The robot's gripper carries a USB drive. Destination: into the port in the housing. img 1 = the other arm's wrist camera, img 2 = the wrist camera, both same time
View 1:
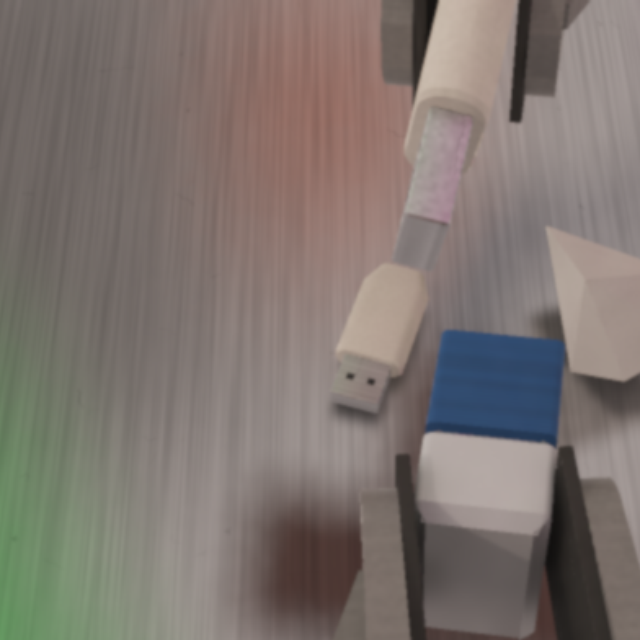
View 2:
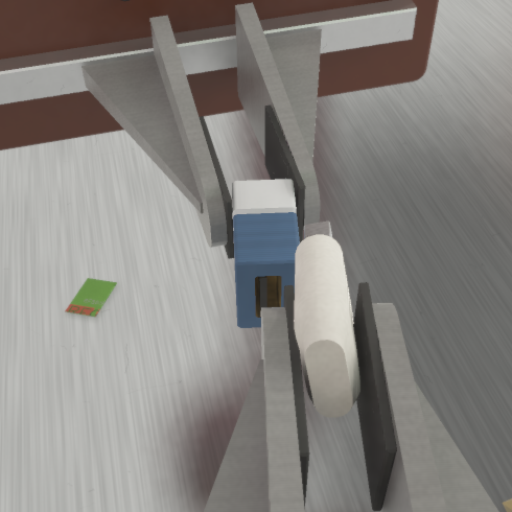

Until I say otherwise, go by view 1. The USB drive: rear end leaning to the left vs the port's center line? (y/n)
No
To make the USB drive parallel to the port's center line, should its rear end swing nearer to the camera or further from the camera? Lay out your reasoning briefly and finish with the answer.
Tip at (419, 245)
20 mm back along its center line: (459, 70)
If it were straight, that would be at (443, 126)
The difference has a component of 67.6 px nearer to the camera
At about 8.07 px/mm, that's 67.6 / 8.07 = 8.4 mm
Its rear end leans asin(8.4 / 20) = 25° that way, so its tip points further from the camera
Answer: Further
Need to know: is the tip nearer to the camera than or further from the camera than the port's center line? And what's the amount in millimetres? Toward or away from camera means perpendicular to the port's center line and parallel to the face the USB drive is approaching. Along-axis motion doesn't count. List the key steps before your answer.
View 1: tip at (419, 245), port at (498, 399)
View 2: tip at (322, 253), port at (268, 297)
Let g be the gap along the axis, d the offset away from view 1's camera, and s the offset to the right in view 1
s ≈ -10.6 mm
In view 1 it looks 14.3 mm out along the axis: 0.73 g - 0.68 d - 0.04 s = 14.3
In view 2 it looks -7.0 mm out along the axis: 0.77 g + 0.63 d + 0.02 s = -7.0
Solving: g = 4.2 mm, d = -15.9 mm
Answer: Nearer, 15.9 mm
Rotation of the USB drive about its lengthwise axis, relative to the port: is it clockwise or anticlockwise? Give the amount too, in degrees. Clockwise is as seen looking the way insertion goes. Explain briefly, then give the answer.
Across its tip, its midline runs from (397, 239) to (441, 250)
Matched to the port, that would run from (397, 241) to (441, 248)
So it's rolled about 11° anticlockwise
Answer: Anticlockwise, 11°
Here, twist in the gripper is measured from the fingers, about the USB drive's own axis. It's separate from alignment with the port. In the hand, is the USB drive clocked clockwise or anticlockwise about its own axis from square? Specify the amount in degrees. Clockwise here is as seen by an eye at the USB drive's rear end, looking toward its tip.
Anticlockwise, 10°
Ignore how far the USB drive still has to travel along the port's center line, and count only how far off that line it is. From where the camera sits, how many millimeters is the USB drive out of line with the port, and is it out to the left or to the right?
10.6 mm, to the left
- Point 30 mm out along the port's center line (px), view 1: (520, 219)
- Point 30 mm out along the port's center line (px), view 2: (277, 431)
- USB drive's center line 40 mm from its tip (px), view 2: (328, 372)
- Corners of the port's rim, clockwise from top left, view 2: (254, 276), (281, 275), (280, 316), (255, 317)
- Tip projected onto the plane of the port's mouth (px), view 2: (320, 236)
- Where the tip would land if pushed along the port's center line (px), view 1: (413, 273)
